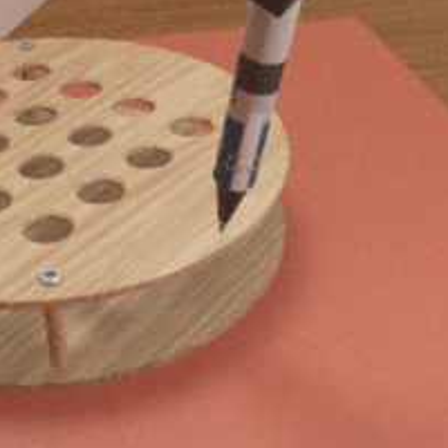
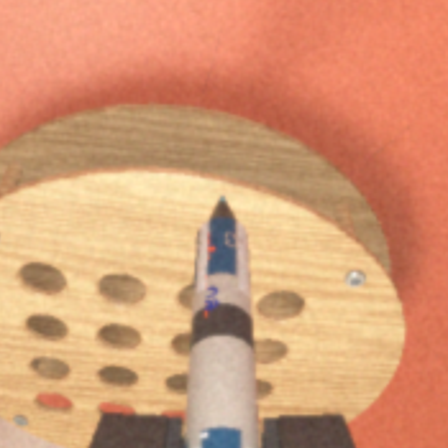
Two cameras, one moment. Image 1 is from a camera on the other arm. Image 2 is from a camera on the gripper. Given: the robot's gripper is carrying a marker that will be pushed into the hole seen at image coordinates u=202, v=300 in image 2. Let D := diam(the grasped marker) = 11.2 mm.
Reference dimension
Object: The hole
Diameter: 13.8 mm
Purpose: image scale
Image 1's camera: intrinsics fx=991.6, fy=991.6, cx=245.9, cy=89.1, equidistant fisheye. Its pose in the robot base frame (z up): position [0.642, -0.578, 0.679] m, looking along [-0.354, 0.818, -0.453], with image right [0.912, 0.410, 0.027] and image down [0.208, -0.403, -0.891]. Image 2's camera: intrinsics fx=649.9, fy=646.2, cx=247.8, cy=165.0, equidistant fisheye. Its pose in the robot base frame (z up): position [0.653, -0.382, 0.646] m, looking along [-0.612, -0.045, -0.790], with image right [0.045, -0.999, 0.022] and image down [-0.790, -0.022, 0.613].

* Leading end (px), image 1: [220, 231]
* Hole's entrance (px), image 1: [100, 189]
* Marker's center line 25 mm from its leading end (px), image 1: [239, 155]
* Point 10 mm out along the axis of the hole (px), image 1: [98, 158]
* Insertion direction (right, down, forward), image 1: [-0.03, 0.89, 0.45]
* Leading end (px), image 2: [222, 197]
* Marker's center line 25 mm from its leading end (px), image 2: [222, 257]
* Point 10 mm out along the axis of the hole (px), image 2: [201, 328]
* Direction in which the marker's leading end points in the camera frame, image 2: [-0.03, -0.46, 0.89]
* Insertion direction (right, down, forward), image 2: [-0.02, -0.61, 0.79]
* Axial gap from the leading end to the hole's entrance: 1.4 mm
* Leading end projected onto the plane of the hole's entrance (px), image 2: [222, 193]
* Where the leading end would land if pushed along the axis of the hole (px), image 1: [220, 235]
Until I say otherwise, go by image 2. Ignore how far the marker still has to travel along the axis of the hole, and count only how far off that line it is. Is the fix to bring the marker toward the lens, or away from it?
Away from the lens, 40.3 mm.
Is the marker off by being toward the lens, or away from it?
Toward the lens, 40.3 mm.
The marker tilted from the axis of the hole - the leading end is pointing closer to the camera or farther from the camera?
Farther
